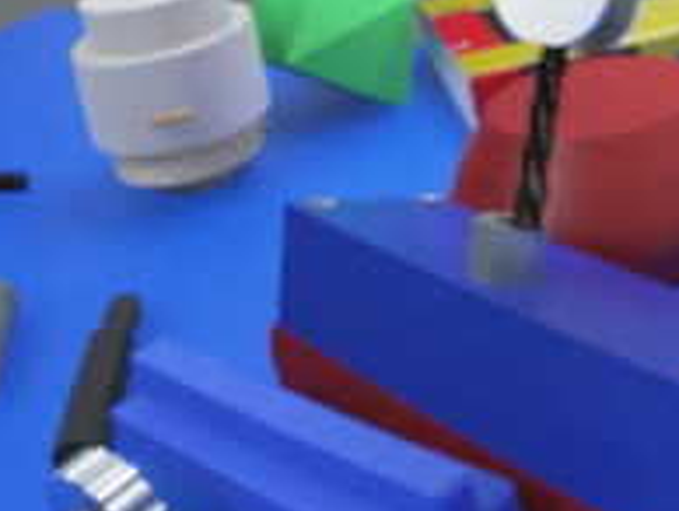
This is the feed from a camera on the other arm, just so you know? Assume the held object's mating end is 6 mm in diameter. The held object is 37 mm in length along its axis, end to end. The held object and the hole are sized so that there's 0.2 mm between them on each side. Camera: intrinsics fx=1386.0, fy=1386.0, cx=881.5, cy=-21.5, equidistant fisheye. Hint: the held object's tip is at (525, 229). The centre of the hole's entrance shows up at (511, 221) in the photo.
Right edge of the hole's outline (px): (529, 223)
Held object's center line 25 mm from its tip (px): (550, 73)
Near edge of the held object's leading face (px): (525, 231)
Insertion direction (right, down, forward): [-0.14, 0.99, 0.01]
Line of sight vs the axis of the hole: 78°
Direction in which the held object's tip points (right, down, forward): [-0.15, 0.98, -0.14]
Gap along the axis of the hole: 0.2 cm
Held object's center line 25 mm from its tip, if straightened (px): (542, 72)
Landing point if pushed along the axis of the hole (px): (524, 243)
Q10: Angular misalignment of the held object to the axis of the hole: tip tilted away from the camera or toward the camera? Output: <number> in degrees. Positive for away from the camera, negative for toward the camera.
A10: -8
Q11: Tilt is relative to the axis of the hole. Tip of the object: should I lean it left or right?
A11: Right.
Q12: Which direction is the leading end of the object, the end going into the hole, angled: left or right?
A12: left
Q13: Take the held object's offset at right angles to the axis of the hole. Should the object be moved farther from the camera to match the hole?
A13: Yes
